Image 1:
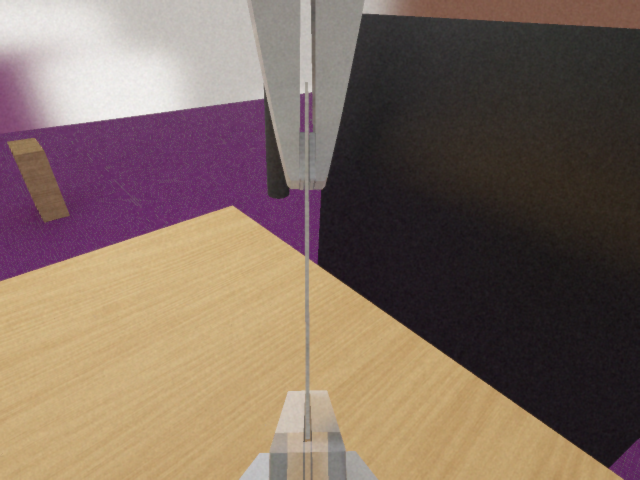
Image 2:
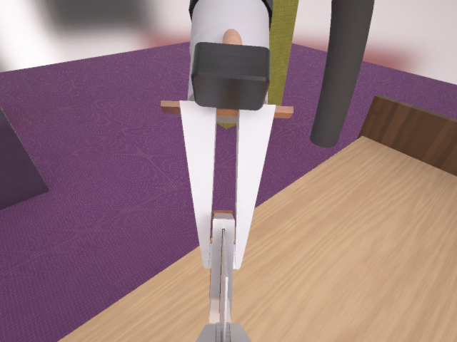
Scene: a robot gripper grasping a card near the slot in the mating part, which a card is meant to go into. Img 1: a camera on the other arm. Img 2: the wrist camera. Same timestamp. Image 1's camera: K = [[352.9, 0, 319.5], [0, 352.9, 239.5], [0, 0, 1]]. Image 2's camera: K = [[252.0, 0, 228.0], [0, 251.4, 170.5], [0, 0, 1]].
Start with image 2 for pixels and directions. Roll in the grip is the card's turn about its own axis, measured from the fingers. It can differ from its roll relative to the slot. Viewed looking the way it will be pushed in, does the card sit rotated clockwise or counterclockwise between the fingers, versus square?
clockwise
